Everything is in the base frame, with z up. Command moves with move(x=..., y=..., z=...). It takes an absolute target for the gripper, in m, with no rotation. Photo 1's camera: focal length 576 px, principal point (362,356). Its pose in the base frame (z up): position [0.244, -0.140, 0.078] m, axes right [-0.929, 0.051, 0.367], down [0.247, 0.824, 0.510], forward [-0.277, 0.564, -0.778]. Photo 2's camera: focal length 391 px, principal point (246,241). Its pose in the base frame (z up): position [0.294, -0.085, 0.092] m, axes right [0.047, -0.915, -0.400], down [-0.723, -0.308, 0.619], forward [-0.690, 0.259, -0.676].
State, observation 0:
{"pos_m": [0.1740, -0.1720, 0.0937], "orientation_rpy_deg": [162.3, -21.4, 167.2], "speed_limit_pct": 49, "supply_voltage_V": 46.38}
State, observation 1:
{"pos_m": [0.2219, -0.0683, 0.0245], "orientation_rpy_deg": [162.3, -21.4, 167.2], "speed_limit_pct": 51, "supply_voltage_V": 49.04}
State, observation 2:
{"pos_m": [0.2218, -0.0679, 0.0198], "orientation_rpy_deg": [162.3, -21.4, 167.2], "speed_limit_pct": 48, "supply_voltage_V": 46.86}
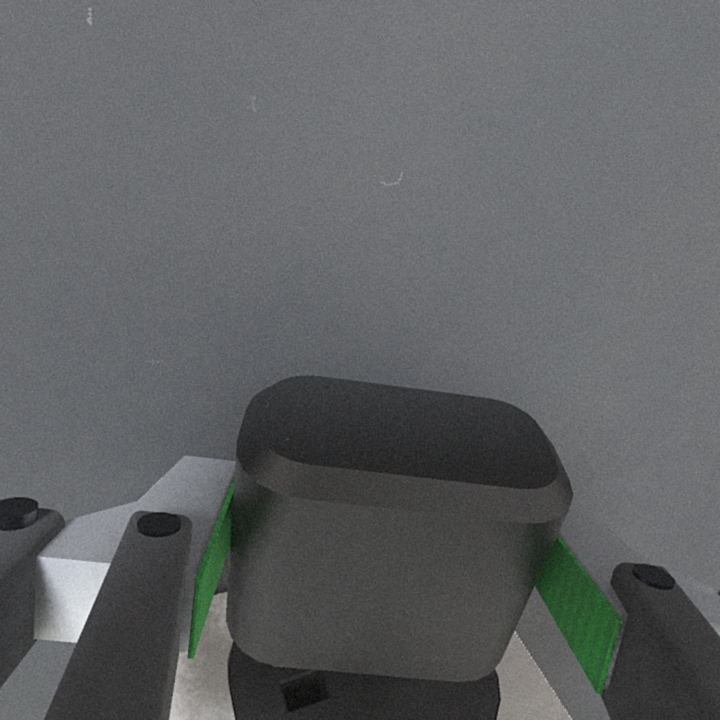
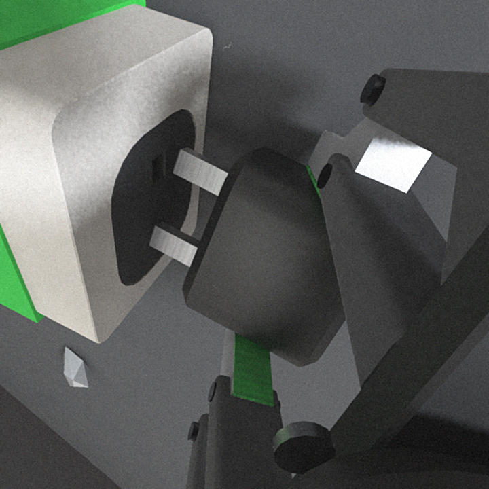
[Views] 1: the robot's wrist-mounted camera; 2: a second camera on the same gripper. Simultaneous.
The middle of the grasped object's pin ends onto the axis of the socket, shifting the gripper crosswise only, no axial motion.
move(x=0.2198, y=-0.0677, z=0.0205)
